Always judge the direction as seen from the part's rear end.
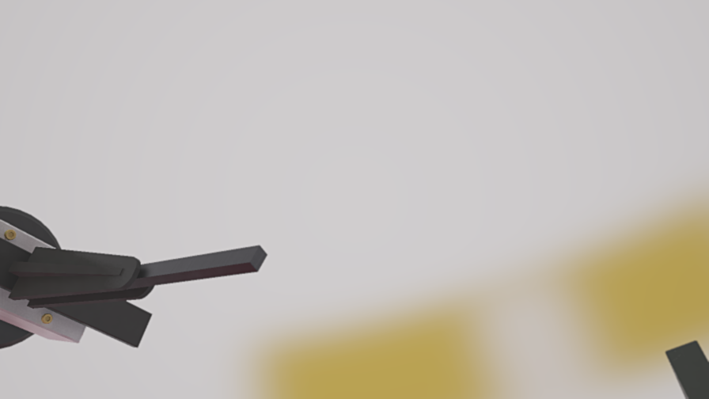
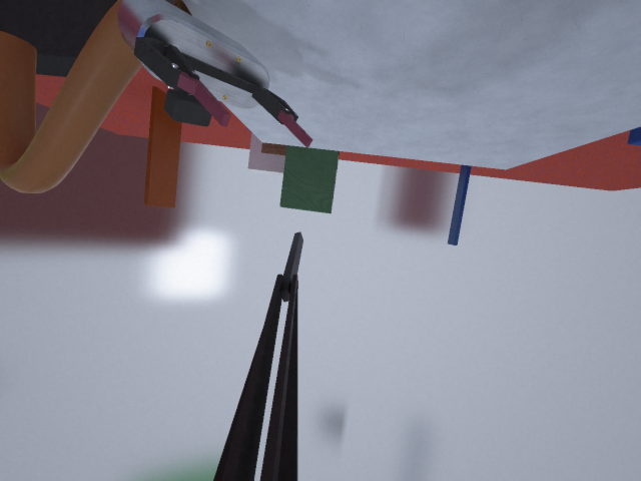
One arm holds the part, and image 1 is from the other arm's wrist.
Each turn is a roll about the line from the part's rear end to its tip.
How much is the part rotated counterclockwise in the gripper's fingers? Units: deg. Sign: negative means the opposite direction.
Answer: 15.7
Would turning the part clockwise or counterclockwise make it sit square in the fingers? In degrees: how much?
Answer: Clockwise, 15.7°
